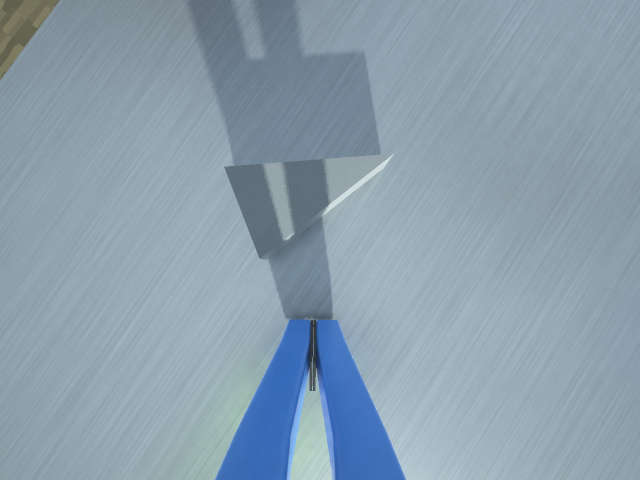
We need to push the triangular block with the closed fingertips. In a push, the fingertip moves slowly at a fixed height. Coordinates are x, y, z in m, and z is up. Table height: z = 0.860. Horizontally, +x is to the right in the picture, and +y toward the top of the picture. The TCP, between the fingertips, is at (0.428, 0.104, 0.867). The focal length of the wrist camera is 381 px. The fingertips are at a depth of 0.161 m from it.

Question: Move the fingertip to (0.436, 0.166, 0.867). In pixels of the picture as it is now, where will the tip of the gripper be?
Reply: (332, 189)

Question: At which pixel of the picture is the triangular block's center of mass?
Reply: (294, 197)

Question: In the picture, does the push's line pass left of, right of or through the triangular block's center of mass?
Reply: Right of it

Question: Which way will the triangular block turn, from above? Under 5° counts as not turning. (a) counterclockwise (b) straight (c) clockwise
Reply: a
